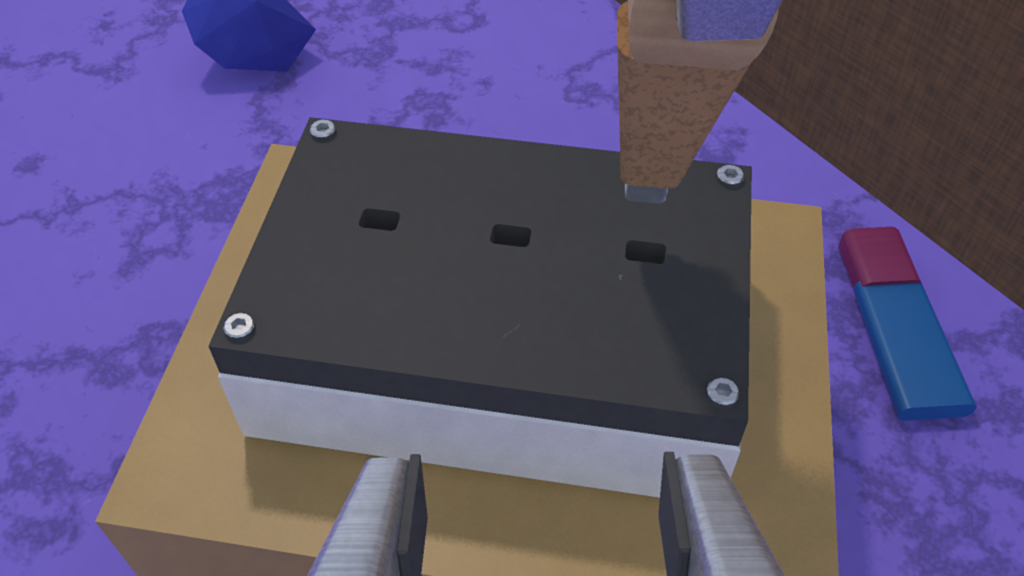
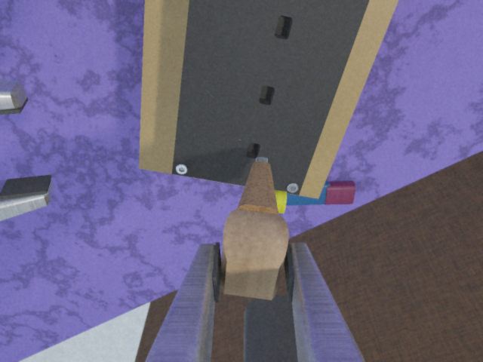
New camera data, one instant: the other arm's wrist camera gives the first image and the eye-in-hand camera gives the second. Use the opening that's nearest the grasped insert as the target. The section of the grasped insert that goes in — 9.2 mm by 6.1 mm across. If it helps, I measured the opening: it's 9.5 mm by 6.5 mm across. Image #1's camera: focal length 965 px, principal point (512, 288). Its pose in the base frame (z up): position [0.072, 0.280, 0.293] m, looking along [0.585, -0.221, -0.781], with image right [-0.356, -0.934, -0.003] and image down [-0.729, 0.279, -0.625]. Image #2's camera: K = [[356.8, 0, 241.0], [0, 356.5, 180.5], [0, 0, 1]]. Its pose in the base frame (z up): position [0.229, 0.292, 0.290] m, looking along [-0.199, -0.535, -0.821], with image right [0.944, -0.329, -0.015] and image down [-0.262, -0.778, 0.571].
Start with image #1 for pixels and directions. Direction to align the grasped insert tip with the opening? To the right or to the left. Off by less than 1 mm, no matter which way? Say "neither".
right

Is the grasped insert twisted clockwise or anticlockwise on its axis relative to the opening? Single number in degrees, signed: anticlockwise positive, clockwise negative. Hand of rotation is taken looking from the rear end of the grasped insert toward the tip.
6

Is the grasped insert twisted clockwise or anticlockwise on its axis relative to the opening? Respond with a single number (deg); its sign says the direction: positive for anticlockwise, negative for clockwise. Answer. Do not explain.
6

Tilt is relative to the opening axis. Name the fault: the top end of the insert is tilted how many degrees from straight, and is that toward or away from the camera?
4 degrees toward the camera

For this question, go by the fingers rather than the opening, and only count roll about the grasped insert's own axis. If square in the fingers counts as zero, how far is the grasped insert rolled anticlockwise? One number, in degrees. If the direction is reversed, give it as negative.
-7

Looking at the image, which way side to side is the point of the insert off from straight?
Left

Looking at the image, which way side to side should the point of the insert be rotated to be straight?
Right

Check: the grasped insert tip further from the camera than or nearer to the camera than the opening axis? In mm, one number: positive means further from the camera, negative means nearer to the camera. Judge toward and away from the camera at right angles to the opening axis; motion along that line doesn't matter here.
3.5

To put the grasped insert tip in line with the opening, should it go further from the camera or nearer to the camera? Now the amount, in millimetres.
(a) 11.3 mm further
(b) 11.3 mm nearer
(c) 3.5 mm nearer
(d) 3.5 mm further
c
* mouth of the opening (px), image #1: (645, 251)
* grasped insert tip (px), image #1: (644, 192)
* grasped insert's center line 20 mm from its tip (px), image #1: (660, 131)
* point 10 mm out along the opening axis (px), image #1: (650, 223)
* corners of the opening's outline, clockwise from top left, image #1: (626, 239), (666, 244), (665, 264), (624, 259)
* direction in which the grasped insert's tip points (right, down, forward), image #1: [-0.05, 0.56, 0.83]
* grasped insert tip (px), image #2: (261, 164)
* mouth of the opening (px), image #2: (253, 150)
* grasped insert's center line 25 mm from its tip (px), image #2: (258, 195)
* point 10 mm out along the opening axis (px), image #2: (253, 160)
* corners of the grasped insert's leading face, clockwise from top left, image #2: (256, 156), (268, 157), (265, 171), (254, 170)
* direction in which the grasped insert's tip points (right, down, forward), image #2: [0.10, -0.61, 0.79]
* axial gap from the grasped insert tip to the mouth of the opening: 16.1 mm
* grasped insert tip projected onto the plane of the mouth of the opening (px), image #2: (260, 148)
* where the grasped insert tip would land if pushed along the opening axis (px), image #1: (637, 239)
